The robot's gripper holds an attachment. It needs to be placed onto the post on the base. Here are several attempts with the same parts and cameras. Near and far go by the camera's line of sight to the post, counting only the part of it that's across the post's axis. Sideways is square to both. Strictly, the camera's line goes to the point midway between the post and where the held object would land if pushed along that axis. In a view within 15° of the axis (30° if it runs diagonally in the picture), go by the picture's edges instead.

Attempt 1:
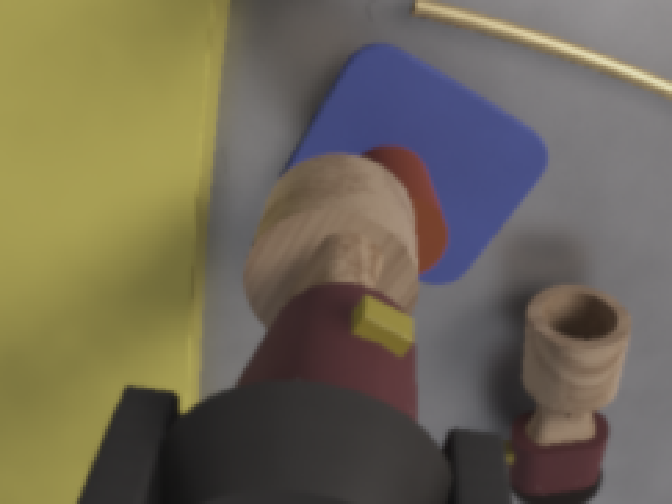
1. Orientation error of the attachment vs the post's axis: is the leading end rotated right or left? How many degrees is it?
6° right
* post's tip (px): [401, 239]

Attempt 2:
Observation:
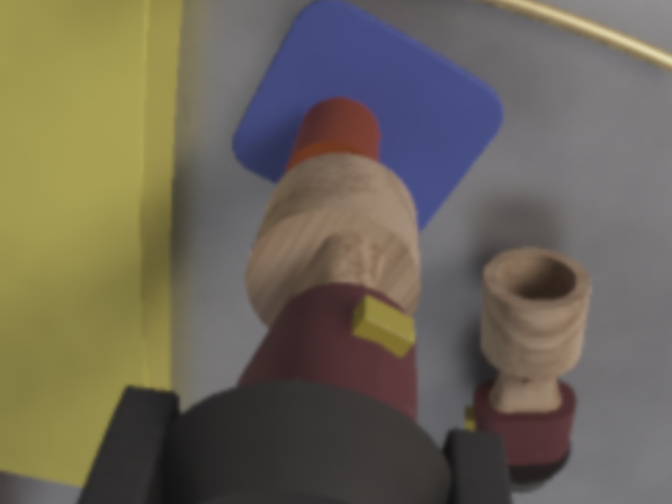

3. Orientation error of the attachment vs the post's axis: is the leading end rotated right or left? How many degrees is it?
0°
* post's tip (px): [330, 183]

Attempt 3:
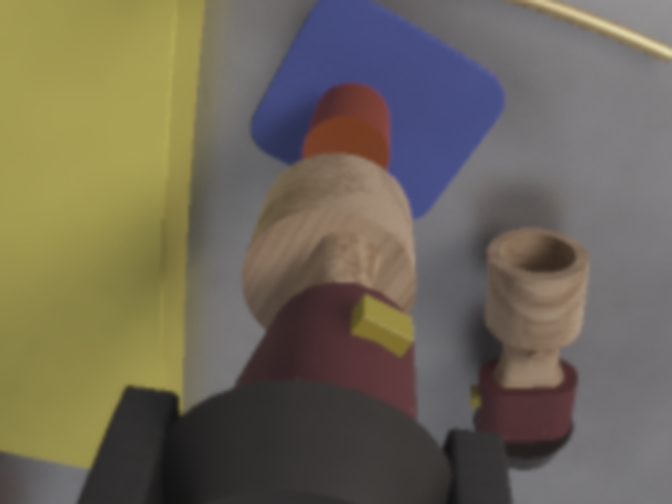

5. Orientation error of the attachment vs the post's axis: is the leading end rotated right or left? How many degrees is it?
1° left
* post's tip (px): [345, 156]

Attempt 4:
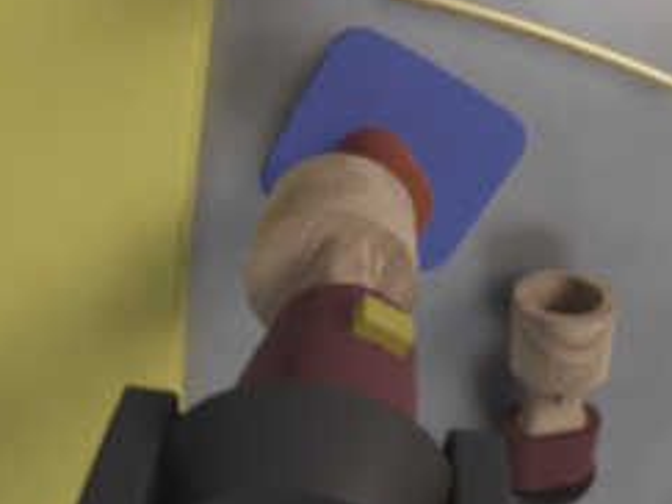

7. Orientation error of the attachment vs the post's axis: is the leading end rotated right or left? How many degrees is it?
9° right
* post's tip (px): [387, 205]

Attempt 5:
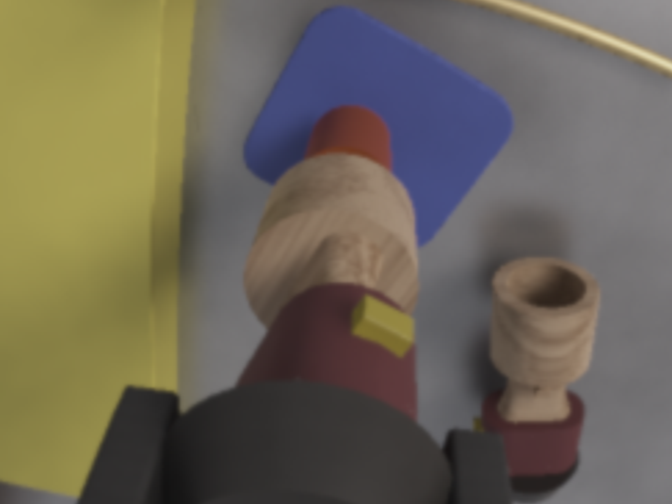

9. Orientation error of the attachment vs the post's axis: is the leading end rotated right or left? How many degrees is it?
0°
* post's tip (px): [343, 189]

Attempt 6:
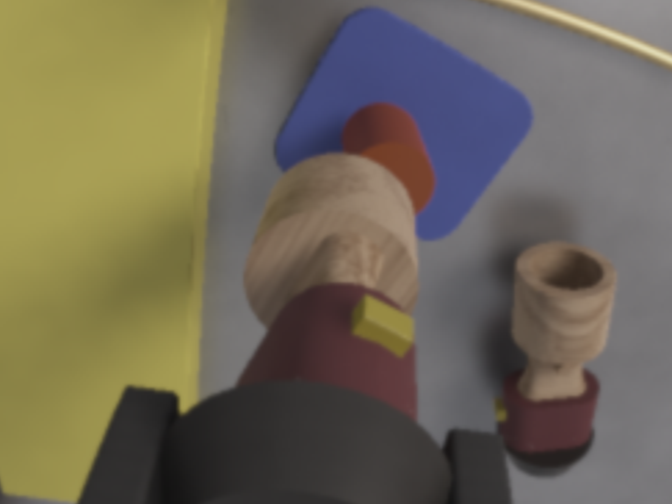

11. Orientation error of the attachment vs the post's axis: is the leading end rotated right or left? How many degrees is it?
5° right
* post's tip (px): [390, 184]

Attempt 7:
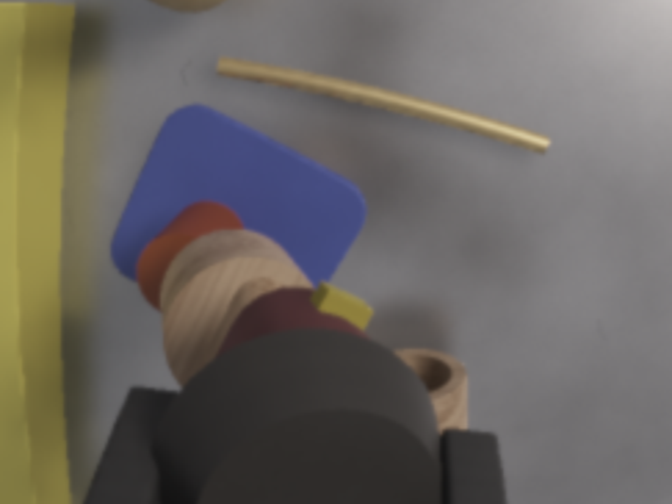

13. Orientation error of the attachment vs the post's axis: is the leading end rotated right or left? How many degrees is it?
12° left
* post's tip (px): [179, 277]
